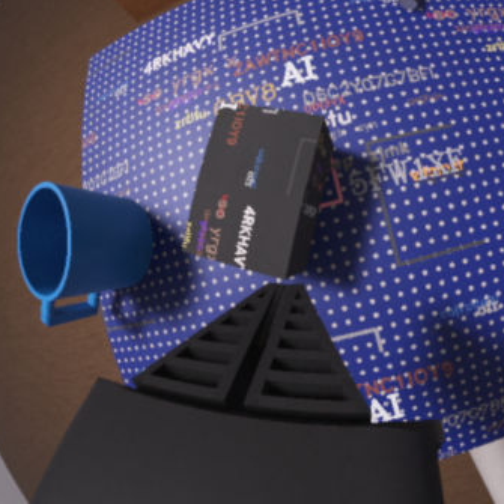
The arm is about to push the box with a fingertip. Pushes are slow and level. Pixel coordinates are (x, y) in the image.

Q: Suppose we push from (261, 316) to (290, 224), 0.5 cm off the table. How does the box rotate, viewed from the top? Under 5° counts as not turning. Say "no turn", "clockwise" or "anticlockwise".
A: anticlockwise
